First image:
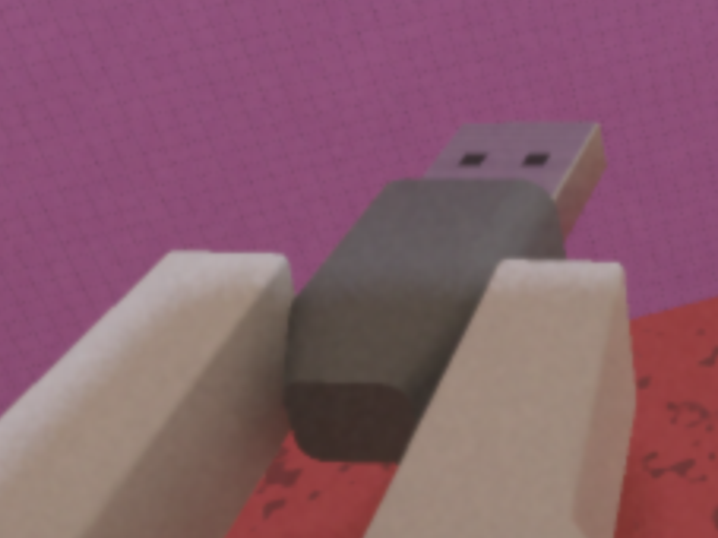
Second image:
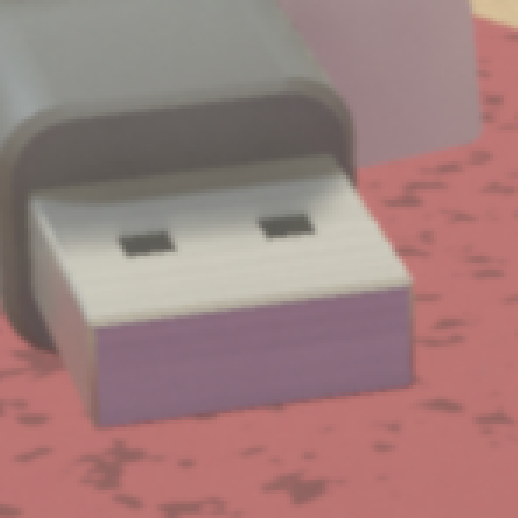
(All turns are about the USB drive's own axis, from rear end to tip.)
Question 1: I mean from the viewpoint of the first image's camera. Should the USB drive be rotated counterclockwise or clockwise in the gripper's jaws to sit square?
clockwise
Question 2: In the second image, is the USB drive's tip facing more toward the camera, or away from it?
toward
